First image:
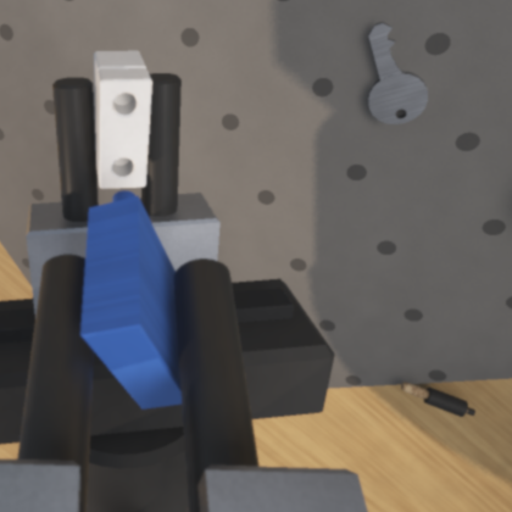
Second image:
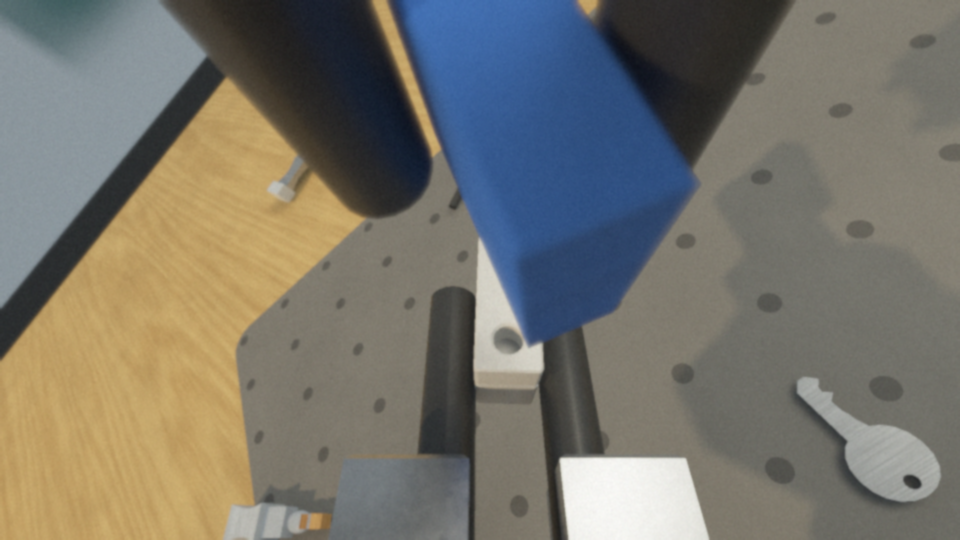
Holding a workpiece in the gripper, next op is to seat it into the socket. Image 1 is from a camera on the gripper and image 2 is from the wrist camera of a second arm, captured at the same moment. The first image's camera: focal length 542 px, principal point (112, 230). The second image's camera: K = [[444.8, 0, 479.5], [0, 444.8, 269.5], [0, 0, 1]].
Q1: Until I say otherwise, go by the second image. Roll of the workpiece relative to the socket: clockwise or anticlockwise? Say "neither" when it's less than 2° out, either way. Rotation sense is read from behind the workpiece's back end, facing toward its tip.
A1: anticlockwise
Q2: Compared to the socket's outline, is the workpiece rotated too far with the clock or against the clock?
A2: against
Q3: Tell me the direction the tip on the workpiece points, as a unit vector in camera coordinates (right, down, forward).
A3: [0.12, 0.32, 0.94]
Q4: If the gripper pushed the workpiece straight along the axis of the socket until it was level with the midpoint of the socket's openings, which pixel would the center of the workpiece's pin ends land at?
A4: (508, 327)
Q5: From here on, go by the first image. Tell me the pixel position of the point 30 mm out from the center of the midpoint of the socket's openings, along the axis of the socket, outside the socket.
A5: (140, 199)
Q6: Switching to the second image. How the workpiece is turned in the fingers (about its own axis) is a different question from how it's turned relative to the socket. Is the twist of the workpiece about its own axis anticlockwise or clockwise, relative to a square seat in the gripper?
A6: anticlockwise
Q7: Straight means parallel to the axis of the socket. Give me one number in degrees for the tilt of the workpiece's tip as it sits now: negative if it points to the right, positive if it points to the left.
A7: -5°
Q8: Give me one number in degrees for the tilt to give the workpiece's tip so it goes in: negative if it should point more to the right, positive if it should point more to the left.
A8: +5°
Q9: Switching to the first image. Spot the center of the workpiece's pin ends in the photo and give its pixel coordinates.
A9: (138, 223)
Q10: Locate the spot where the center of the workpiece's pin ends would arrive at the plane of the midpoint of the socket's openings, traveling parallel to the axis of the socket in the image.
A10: (123, 160)
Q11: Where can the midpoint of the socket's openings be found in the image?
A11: (124, 137)
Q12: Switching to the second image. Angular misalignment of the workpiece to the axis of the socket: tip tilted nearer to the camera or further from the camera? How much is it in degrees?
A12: 14° further
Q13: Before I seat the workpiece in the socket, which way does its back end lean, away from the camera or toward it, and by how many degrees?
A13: Toward the camera, by 14 degrees.
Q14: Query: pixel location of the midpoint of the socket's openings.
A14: (508, 297)
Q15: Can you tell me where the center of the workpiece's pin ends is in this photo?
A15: (518, 238)
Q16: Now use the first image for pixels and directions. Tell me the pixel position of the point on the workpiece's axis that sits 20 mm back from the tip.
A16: (139, 297)
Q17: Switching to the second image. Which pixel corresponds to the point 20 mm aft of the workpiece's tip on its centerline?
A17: (509, 159)
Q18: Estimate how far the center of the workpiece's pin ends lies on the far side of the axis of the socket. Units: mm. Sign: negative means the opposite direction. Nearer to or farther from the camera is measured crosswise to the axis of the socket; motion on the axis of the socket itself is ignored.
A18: -6.7
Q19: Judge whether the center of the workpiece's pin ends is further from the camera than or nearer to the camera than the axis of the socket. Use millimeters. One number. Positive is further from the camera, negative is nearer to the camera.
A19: -6.7
